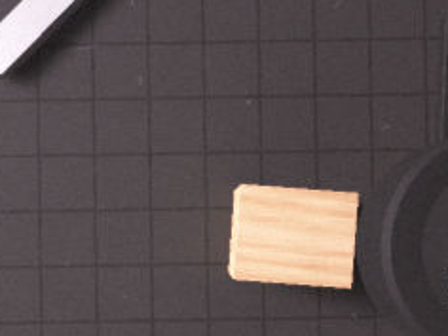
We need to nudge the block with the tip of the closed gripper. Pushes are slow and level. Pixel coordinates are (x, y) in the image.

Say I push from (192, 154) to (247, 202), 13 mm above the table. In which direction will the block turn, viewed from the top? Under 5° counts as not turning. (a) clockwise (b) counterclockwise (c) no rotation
c
